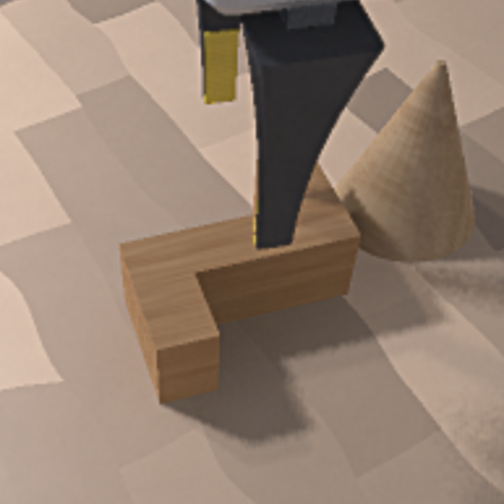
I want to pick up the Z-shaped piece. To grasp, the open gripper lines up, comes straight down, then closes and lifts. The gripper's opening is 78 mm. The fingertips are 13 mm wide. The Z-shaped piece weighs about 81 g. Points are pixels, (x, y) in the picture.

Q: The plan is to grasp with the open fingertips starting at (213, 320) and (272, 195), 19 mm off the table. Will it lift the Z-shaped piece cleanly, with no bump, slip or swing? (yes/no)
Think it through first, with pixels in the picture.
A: Way in: a finger hits the Z-shaped piece at (198, 292).
Answer: no
